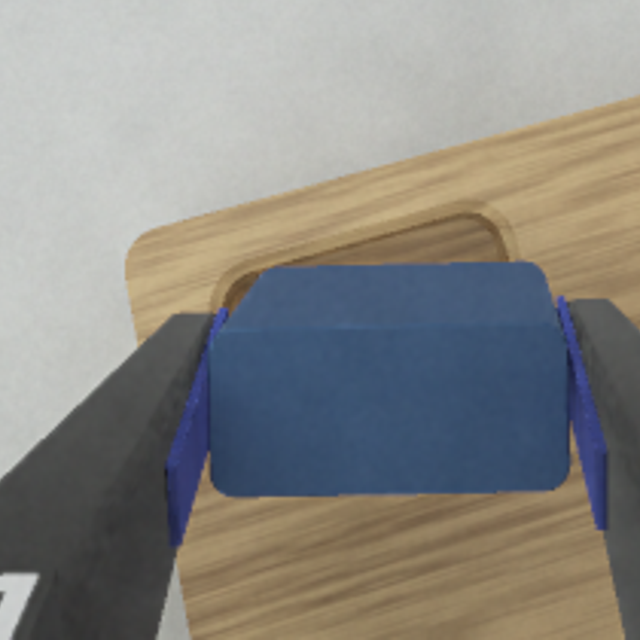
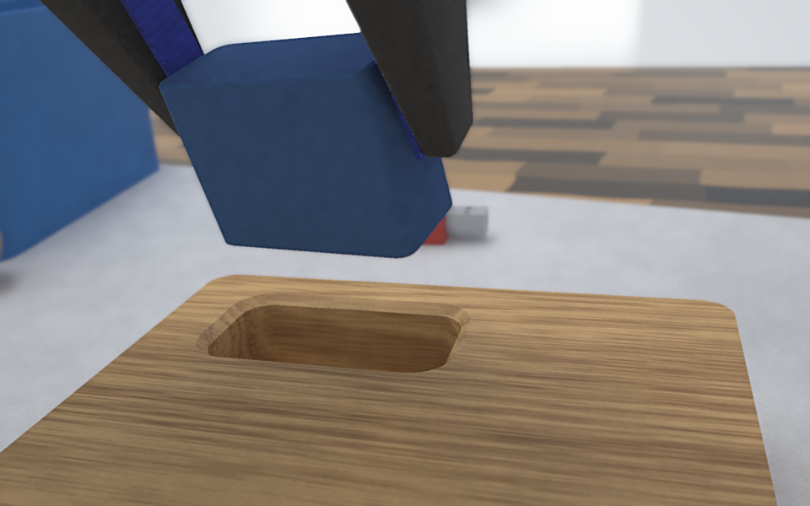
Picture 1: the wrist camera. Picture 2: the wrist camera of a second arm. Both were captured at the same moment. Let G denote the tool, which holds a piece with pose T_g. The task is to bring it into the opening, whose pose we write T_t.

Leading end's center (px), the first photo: (402, 331)
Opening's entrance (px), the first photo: (374, 319)
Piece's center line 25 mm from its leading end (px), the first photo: (389, 401)
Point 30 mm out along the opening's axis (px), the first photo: (373, 321)
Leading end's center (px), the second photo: (335, 223)
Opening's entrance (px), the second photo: (334, 328)
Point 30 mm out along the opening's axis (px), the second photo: (316, 156)
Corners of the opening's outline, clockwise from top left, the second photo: (194, 349), (251, 295), (466, 308), (437, 370)
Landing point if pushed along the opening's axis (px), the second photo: (346, 335)
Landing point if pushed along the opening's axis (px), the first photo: (399, 329)
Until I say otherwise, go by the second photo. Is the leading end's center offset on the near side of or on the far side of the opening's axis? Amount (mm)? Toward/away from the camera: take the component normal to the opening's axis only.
Near side, 3.2 mm
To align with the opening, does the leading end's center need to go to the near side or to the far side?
Far side
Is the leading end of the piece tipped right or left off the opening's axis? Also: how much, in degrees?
Right, 11.8°
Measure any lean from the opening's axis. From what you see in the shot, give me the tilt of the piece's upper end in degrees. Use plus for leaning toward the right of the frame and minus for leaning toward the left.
-11.8°
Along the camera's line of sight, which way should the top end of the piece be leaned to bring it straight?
Away from the camera
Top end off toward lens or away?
toward
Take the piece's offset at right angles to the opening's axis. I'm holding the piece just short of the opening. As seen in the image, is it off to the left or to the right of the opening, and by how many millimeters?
To the right, 2.0 mm
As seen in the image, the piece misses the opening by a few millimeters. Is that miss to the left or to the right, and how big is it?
To the right, 2.0 mm
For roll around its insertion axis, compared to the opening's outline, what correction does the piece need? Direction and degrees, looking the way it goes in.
Counterclockwise 13.7°
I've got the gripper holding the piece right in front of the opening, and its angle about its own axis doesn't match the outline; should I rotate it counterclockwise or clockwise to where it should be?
Rotate it 13.7° counterclockwise.
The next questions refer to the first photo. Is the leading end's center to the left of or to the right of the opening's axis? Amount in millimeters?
Right, 3.5 mm
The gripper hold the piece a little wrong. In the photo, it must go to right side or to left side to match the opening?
Left side
